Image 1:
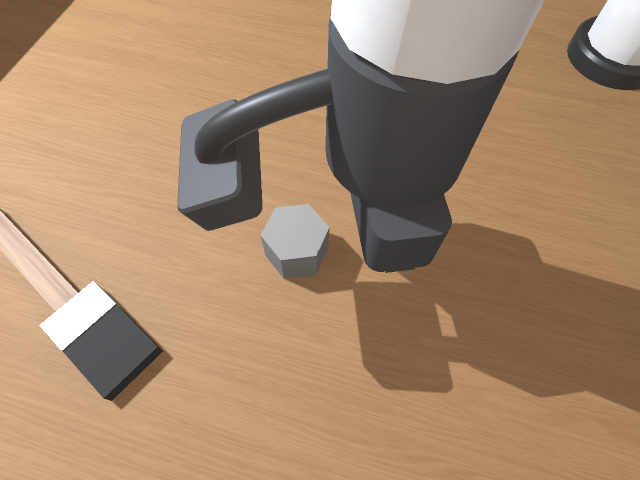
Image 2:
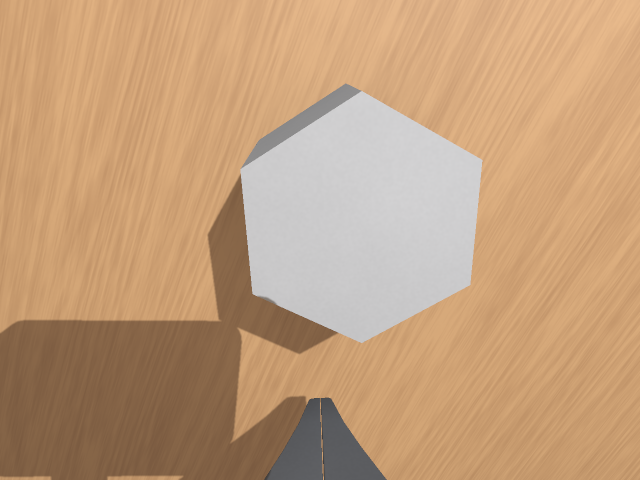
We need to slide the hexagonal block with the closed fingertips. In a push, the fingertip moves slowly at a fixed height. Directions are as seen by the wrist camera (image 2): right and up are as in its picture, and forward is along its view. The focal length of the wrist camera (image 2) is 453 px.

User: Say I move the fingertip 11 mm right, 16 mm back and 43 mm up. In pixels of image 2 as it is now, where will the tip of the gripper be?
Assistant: (369, 238)

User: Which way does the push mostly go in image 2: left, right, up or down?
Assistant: up

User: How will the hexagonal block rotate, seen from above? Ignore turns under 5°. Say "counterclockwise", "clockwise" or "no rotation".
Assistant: counterclockwise
